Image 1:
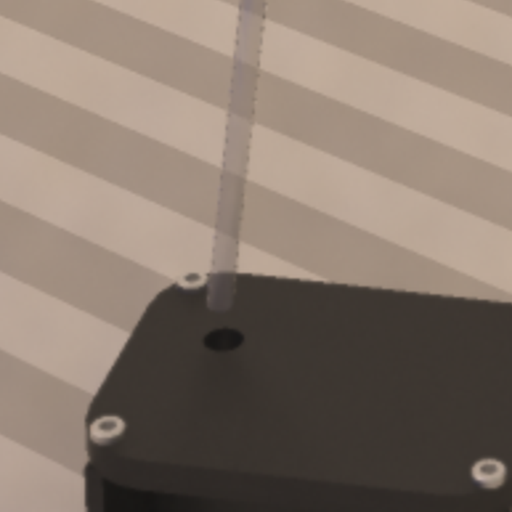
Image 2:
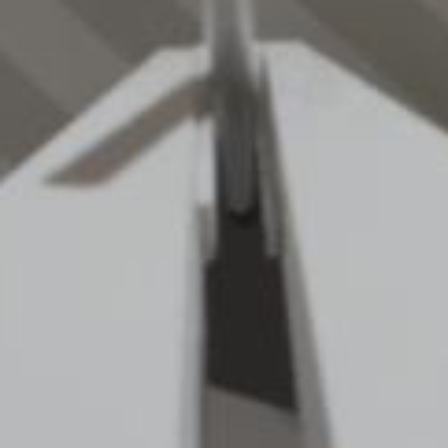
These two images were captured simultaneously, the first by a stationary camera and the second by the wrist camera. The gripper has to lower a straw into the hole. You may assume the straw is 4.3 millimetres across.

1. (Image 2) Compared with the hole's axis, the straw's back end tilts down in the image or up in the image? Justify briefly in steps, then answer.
Tip at (239, 200)
50 mm back along its center line: (236, 161)
If it were straight, that would be at (199, 180)
The difference has a component of 18.6 px up in the image
At about 6.71 px/mm, that's 18.6 / 6.71 = 2.8 mm
Its back end leans asin(2.8 / 50) = 3° that way, so its tip points down in the image
Answer: Up
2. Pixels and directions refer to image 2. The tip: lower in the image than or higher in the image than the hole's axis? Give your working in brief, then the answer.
Tip at (239, 200), hole at (245, 211)
Gap along the axis ≈ 5.9 mm
Pushed straight in, it lands at (242, 202)
Its miss has a component of 9.0 px up in the image
Scale that way ≈ 5.22 px/mm
Offset = 9.0 / 5.22 = 1.7 mm
Answer: Higher
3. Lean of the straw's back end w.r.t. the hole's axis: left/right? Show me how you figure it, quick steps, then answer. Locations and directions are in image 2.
Tip at (239, 200)
50 mm back along its center line: (236, 161)
If it were straight, that would be at (199, 180)
The difference has a component of 36.7 px right
At about 6.66 px/mm, that's 36.7 / 6.66 = 5.5 mm
Its back end leans asin(5.5 / 50) = 6° that way, so its tip points left
Answer: Right
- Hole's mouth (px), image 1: (223, 339)
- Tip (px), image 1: (219, 304)
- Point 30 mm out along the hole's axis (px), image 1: (220, 188)
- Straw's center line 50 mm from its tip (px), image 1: (248, 39)
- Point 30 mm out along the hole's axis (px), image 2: (225, 202)
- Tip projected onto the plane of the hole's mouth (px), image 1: (220, 333)
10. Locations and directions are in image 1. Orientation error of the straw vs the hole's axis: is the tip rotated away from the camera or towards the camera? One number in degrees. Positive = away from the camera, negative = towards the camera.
-3
